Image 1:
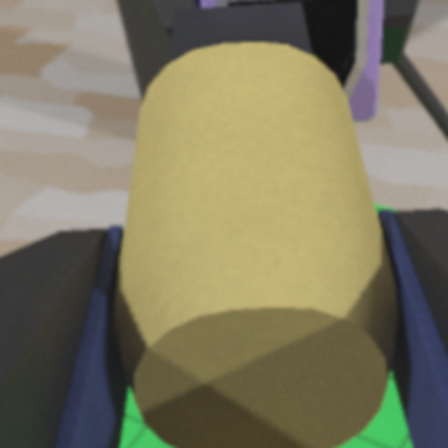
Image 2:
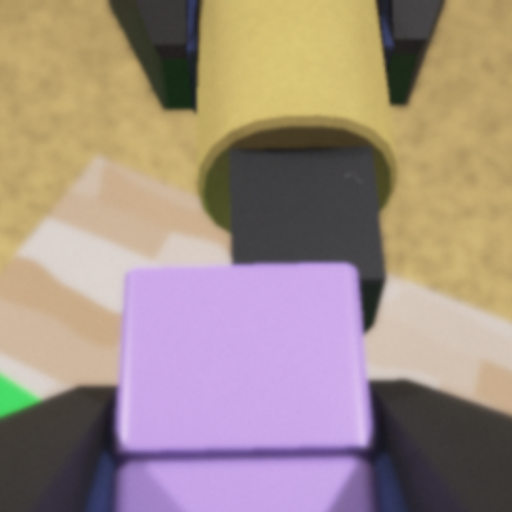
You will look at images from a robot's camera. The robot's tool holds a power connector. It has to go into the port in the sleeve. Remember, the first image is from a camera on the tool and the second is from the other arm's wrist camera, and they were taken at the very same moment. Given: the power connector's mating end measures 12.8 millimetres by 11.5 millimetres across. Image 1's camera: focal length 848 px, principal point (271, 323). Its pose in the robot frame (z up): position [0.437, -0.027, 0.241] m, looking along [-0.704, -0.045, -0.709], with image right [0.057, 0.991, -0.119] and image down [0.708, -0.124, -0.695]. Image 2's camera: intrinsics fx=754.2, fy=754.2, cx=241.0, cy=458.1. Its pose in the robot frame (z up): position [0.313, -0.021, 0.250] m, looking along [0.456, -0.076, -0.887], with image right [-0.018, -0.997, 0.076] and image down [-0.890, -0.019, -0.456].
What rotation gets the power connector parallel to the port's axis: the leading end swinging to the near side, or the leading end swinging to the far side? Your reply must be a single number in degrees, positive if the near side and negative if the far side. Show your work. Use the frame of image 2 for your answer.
Leading end at (304, 322)
30 mm back along its center line: (290, 82)
If it were straight, that would be at (290, 82)
The difference has a component of 0.0 px to the near side
At about 8.16 px/mm, that's 0.0 / 8.16 = 0.0 mm
Its tail end leans asin(0.0 / 30) = 0° that way
So: 0
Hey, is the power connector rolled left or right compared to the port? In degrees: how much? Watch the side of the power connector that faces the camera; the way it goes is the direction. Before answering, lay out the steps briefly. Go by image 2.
Across its leading end, its midline runs from (232, 323) to (376, 320)
Matched to the port, that would run from (232, 323) to (376, 320)
So it's rolled about 0°
So: 0°
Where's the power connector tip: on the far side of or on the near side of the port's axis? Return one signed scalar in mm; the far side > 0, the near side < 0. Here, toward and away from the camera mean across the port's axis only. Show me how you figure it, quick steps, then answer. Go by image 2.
Image 2: leading end at (304, 322), port at (241, 324)
Image 1: leading end at (240, 58), port at (294, 54)
Let g be the gap along the axis, d the offset away from image 2's camera, and s the offset to the right in image 2
s ≈ 5.6 mm
In image 2 it looks 0.0 mm out along the axis: 0.83 g - 0.56 d + 0.03 s = 0.0
In image 1 it looks -0.5 mm out along the axis: 0.42 g + 0.89 d - 0.18 s = -0.5
Solving: g = 0.1 mm, d = 0.5 mm
So: 0.5
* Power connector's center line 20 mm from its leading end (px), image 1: (247, 157)
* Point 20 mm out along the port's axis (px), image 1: (310, 151)
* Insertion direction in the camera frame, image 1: [-0.05, -0.67, 0.74]
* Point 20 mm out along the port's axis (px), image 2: (238, 154)
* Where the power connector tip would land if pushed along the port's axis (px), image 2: (304, 323)
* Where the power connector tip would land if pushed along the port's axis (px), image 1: (240, 58)
